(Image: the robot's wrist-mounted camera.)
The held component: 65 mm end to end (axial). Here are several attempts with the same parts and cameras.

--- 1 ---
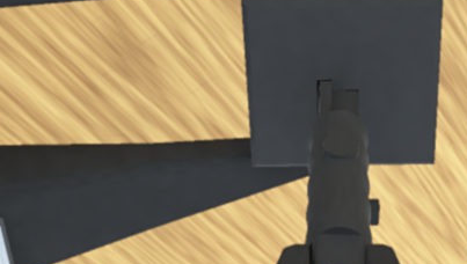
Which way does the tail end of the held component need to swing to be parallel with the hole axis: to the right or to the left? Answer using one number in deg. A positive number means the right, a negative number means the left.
1
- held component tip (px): (338, 96)
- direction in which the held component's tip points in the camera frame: [0.00, -0.65, 0.76]

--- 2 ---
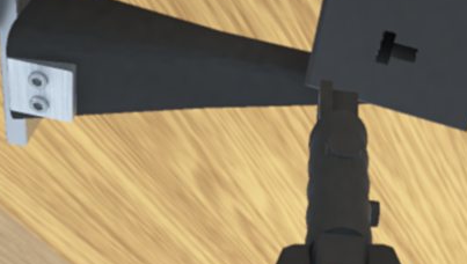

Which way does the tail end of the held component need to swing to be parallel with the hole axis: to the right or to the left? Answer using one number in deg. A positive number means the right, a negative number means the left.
-12
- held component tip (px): (337, 96)
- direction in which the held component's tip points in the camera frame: [0.00, -0.65, 0.76]

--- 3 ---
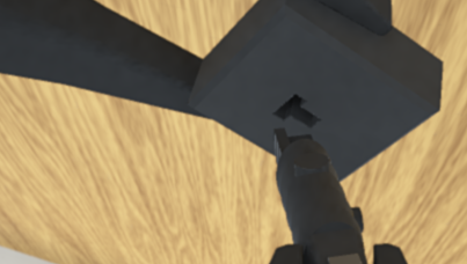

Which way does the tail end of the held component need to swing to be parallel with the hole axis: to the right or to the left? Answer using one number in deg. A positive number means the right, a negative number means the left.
-14
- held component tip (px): (292, 142)
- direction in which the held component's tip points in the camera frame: [-0.20, -0.45, 0.87]

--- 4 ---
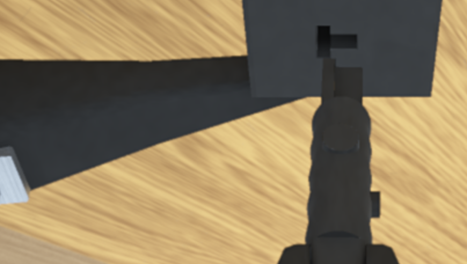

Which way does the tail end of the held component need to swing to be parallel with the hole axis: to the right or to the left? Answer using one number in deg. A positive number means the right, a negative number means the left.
1
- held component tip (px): (342, 72)
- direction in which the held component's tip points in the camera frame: [0.02, -0.75, 0.66]

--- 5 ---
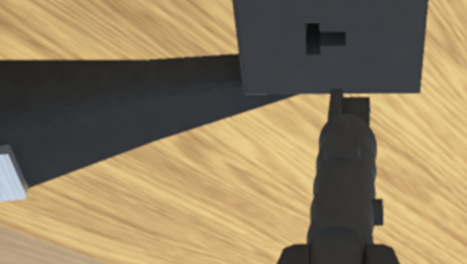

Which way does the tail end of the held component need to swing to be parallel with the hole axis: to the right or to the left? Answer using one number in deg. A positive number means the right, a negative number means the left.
3
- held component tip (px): (351, 102)
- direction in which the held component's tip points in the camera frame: [0.06, -0.62, 0.78]

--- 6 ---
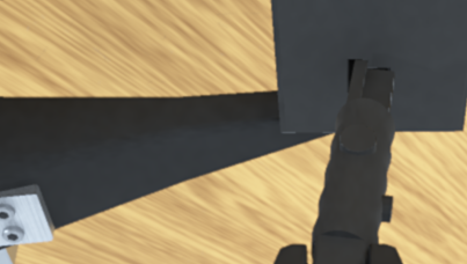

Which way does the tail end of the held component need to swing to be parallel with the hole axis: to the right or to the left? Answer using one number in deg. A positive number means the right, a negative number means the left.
9
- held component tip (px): (374, 74)
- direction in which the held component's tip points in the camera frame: [0.16, -0.74, 0.65]

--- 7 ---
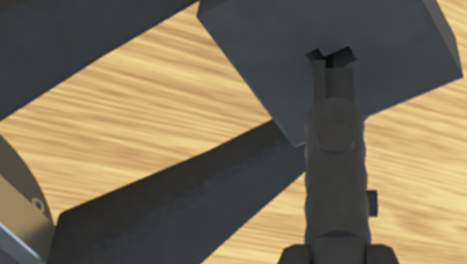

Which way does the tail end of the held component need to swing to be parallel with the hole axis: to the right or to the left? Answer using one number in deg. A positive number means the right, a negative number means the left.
-1
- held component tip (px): (333, 73)
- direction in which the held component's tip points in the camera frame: [-0.02, -0.75, 0.66]

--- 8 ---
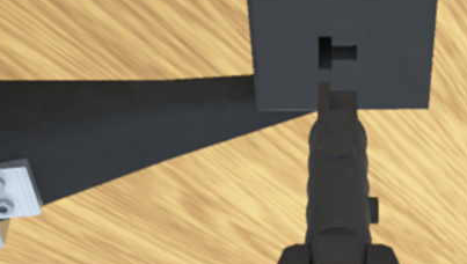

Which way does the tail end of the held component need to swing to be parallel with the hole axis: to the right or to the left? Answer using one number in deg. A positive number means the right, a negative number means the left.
0
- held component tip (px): (337, 96)
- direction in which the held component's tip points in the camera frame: [0.00, -0.65, 0.76]
